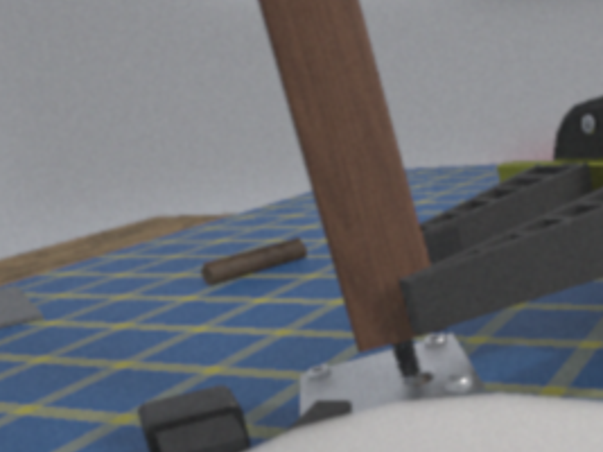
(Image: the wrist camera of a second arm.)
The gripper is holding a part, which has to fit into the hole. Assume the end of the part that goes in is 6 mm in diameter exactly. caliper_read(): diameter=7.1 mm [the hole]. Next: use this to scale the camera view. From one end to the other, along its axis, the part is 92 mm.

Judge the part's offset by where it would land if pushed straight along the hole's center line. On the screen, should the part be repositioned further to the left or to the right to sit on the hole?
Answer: It should be repositioned further to the right.

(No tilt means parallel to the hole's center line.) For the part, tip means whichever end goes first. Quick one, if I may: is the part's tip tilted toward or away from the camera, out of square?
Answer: Toward

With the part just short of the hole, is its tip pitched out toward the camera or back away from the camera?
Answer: Out toward the camera
